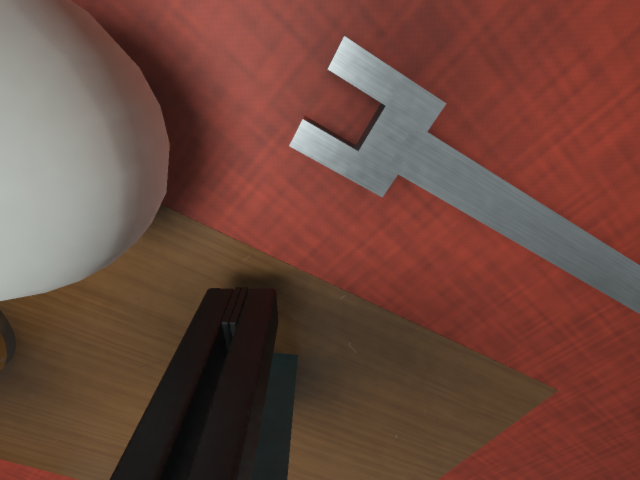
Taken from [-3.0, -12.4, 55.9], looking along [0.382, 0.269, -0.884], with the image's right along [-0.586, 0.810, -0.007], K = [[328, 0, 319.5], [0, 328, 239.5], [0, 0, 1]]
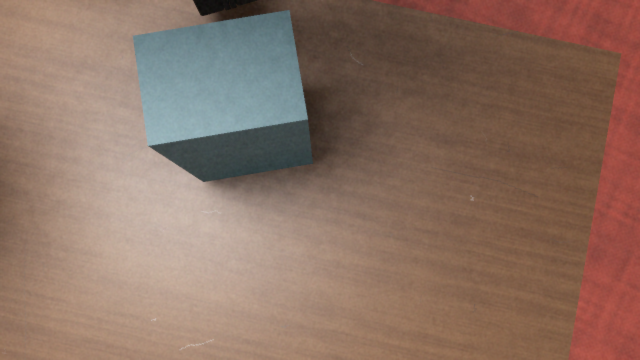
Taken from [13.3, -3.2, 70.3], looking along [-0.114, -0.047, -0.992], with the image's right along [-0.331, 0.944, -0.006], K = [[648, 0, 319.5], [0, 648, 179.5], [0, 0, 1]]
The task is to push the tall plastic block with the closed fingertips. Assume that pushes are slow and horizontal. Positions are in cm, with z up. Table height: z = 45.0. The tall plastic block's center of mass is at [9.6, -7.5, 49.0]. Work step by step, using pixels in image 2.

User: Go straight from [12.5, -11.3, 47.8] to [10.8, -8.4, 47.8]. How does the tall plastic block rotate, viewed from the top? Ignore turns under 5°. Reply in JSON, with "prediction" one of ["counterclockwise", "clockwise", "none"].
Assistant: Center of mass: [238, 111]
Path: [112, 160] to [206, 144]
Looking along the push, its line passes 0.7 cm right of the center of mass.
Pushing on the right turns it counterclockwise.
Answer: {"prediction": "counterclockwise"}
